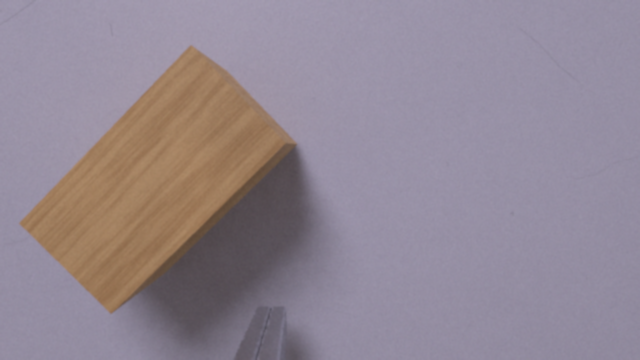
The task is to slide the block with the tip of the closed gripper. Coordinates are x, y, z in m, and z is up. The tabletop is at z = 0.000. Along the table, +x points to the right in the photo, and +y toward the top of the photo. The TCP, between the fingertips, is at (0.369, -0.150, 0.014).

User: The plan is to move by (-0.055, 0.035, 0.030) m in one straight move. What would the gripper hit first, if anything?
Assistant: The block

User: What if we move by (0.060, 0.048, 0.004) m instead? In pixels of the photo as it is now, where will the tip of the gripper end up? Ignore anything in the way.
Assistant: (448, 185)

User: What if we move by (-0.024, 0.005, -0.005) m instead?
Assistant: (210, 297)
